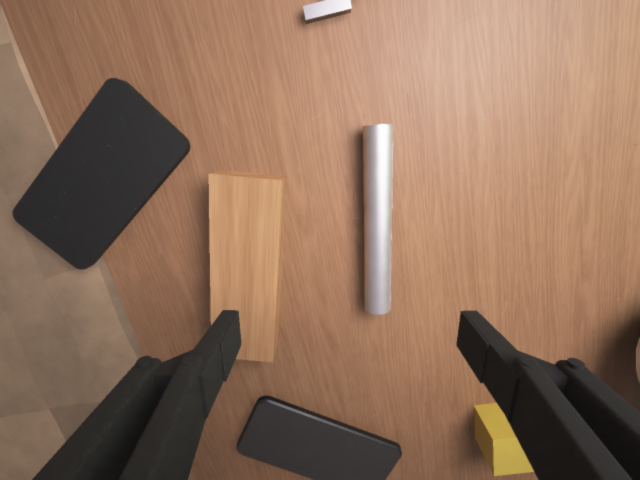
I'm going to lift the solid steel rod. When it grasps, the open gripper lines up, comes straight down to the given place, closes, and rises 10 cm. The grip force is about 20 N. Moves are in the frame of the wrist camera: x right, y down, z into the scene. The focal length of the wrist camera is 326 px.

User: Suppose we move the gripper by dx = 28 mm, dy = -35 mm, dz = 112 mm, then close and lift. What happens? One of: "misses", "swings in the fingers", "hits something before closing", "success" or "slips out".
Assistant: success

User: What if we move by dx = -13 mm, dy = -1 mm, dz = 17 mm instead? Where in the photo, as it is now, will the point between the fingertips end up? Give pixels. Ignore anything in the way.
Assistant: [320, 316]

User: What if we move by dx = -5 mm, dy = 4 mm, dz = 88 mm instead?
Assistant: [330, 300]
